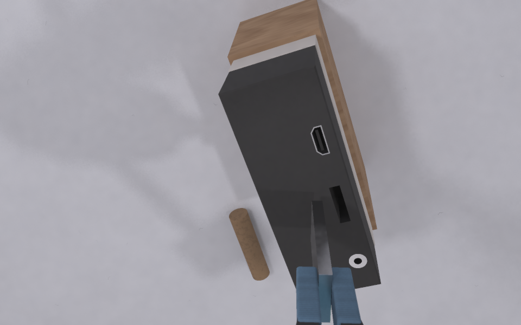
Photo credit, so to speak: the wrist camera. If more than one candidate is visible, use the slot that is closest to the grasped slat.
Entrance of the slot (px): (339, 204)
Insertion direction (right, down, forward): [0.09, -0.46, 0.88]
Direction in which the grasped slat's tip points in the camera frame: [0.06, -0.36, 0.93]
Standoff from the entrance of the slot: 11 mm
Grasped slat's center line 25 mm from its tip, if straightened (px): (316, 251)
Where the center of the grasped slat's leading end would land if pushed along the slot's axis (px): (316, 208)
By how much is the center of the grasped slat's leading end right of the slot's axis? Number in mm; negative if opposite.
-12
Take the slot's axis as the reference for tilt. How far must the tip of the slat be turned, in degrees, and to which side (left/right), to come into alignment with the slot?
3 degrees, right
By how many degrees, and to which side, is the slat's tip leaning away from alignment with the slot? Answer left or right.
3 degrees, left
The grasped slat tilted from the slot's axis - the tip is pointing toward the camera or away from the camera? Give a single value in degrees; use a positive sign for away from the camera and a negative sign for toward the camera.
6
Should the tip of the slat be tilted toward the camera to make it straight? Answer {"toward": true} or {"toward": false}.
{"toward": true}
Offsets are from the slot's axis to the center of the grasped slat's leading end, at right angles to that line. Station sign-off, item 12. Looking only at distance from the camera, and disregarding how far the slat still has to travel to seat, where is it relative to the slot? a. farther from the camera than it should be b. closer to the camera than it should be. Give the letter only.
a
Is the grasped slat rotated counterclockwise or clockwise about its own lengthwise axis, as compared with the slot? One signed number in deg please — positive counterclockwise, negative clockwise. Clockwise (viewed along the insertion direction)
-18
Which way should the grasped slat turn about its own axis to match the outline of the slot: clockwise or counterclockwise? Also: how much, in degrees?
18 degrees counterclockwise
